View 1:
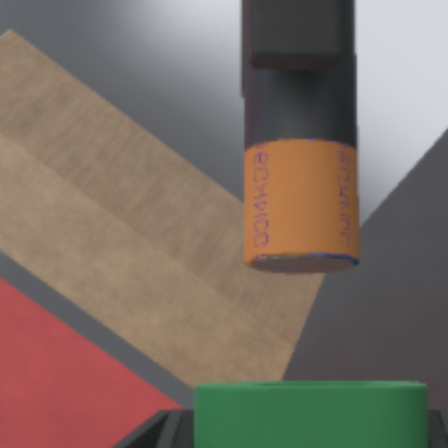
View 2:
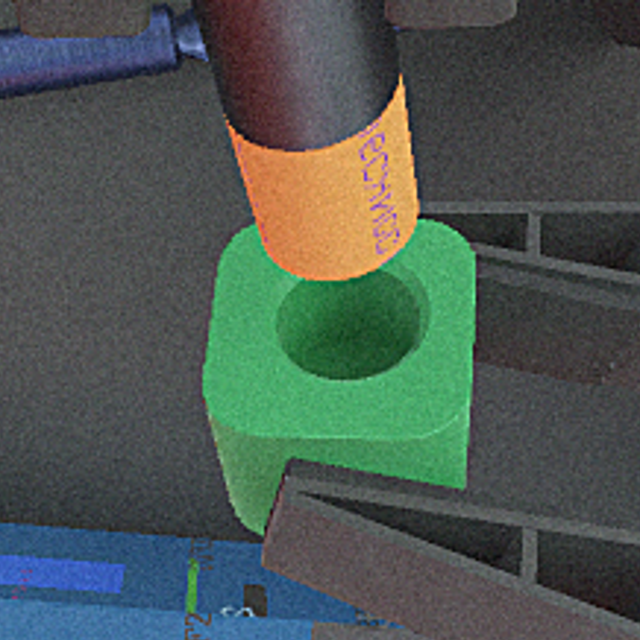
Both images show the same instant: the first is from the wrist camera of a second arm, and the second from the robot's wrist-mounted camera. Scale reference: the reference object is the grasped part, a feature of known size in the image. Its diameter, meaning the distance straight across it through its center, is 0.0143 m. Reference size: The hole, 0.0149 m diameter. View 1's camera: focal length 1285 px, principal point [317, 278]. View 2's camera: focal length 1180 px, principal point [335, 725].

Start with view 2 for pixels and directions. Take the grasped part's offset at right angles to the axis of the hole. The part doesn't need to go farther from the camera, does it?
Yes, it does.
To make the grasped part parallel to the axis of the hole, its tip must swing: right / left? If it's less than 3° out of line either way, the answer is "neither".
Left
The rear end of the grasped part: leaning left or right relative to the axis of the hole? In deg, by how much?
6° left
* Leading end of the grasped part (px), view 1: [302, 265]
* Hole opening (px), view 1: [319, 383]
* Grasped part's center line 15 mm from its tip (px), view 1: [301, 148]
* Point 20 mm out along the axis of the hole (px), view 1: [318, 222]
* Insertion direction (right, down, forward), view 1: [0.00, 1.00, -0.06]
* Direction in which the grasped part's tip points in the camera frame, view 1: [0.01, 0.99, -0.16]
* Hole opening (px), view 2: [347, 314]
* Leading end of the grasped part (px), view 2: [339, 220]
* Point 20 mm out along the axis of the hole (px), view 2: [335, 154]
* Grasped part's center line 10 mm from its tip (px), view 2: [319, 128]
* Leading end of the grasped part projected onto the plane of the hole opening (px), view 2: [347, 330]
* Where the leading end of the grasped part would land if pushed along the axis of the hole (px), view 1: [302, 383]
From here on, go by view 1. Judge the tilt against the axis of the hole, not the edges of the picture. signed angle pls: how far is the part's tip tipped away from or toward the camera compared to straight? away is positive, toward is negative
-6°
